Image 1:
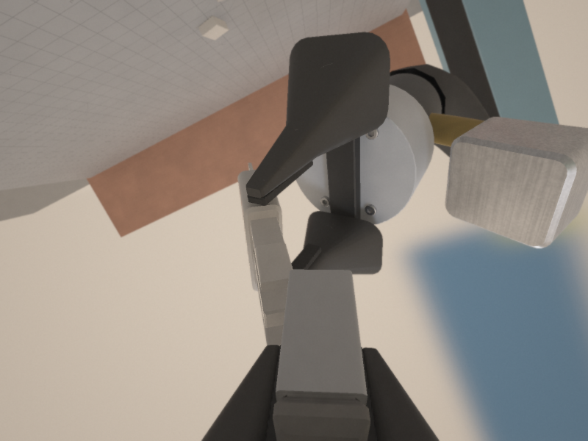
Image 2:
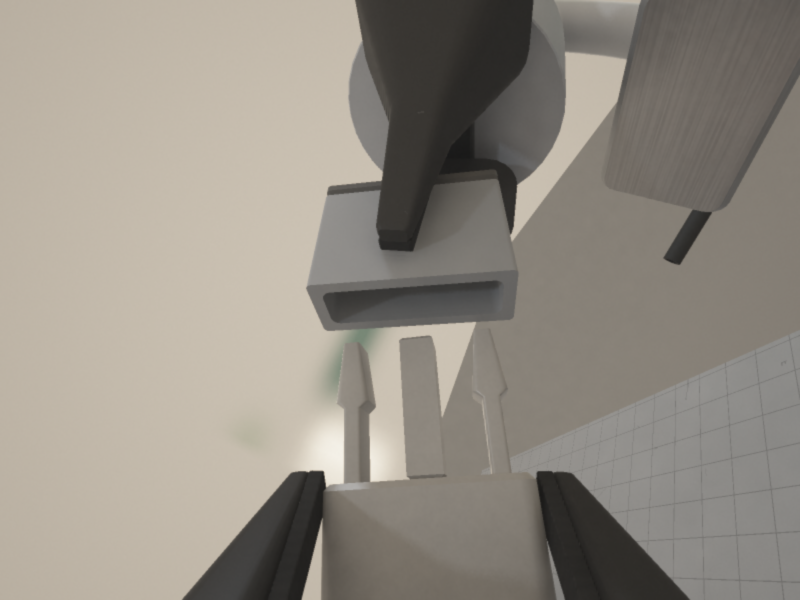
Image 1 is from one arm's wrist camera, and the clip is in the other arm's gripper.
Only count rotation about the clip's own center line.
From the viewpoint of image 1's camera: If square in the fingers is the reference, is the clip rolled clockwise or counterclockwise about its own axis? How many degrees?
Clockwise, 6°
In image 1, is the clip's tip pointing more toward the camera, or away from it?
Toward
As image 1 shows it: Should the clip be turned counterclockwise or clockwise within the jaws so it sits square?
Counterclockwise
